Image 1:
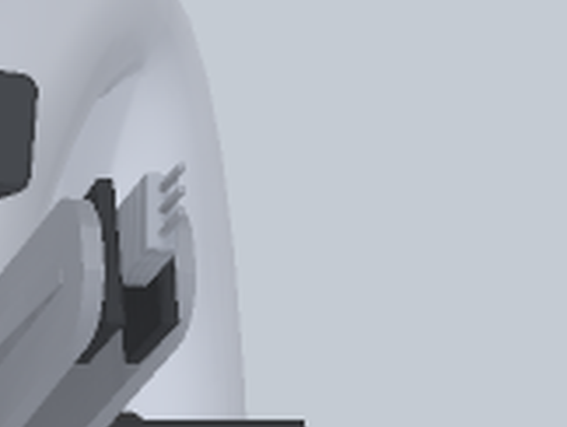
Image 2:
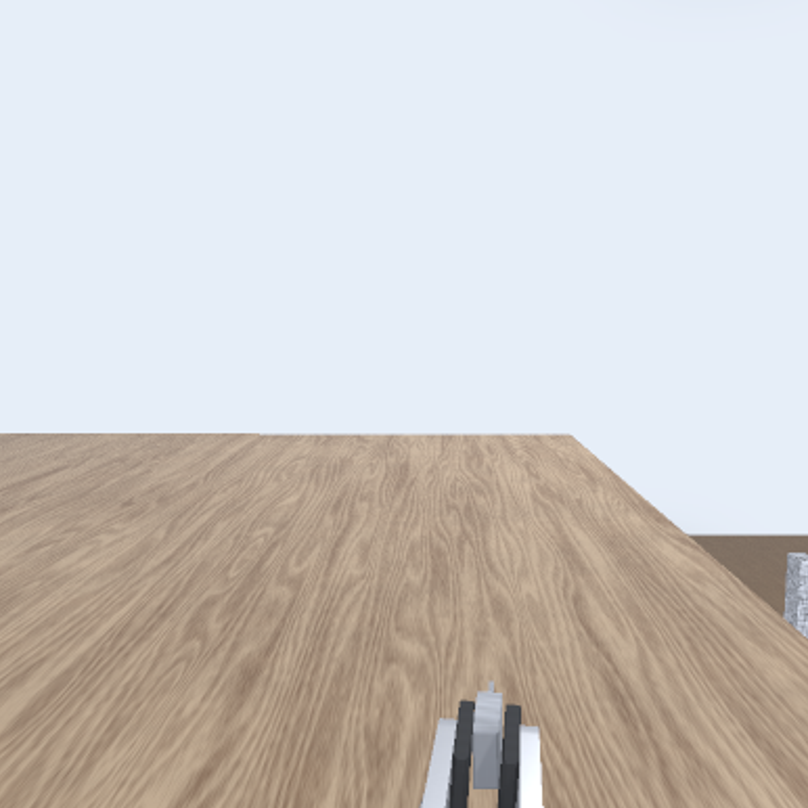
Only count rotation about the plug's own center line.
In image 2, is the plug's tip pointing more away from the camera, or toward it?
away

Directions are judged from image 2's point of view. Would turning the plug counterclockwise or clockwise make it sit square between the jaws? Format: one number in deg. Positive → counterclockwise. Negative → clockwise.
-5

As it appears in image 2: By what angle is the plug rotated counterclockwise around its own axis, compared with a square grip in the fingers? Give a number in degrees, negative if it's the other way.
5
